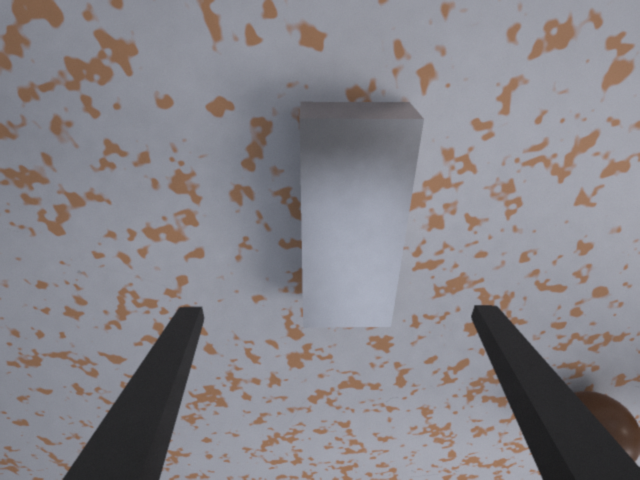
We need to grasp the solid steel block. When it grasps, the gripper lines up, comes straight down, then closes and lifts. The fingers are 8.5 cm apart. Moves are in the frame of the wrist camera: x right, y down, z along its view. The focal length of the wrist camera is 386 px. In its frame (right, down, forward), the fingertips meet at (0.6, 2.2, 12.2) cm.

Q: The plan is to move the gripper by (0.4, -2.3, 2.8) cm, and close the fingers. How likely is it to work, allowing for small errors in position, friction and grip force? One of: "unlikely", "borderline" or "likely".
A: borderline

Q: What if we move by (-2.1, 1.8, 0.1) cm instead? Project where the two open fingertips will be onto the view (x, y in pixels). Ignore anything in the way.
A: (136, 368) and (406, 366)

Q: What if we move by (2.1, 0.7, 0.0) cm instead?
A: (269, 335) and (537, 333)

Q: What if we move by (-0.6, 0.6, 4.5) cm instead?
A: (221, 305) and (417, 304)

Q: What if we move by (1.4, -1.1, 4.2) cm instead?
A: (267, 267) and (466, 266)

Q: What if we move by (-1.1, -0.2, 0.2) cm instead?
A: (169, 304) and (436, 302)
